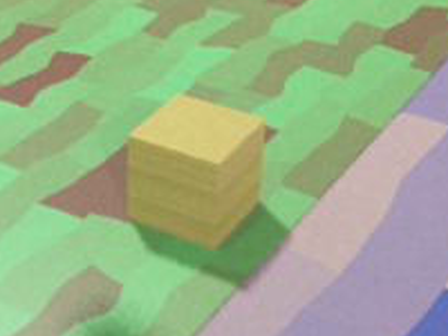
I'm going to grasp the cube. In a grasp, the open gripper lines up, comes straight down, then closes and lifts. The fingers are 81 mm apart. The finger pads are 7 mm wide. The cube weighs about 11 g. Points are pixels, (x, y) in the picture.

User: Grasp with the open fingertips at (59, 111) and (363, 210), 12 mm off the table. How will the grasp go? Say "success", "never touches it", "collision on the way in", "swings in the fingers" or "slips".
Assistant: success
